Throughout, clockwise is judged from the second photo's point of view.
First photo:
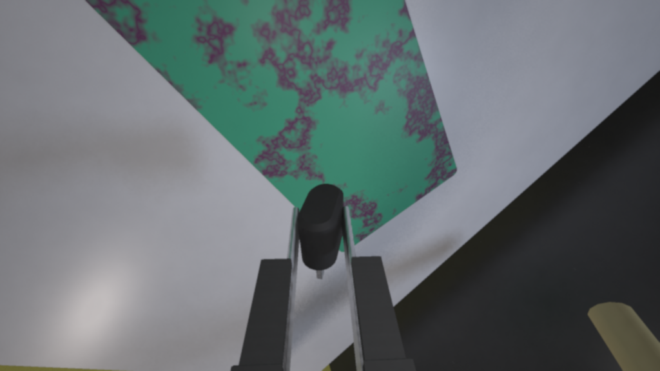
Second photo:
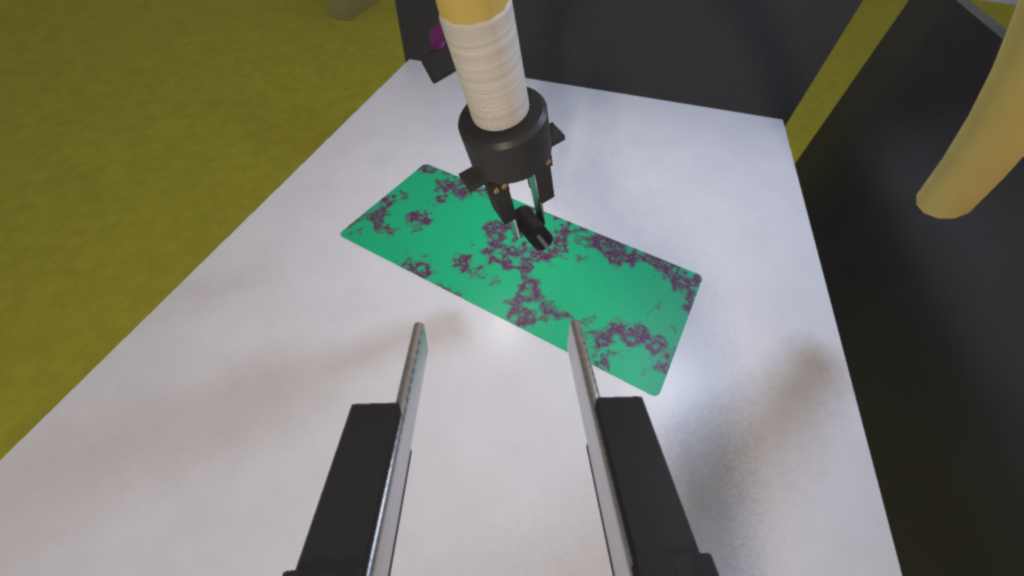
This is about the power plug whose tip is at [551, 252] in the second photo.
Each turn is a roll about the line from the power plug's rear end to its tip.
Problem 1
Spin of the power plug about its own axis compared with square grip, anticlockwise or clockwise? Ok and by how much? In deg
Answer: Anticlockwise, 15°

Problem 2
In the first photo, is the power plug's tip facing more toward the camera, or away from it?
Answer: Away

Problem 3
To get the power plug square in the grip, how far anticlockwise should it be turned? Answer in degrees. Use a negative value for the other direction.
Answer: -15
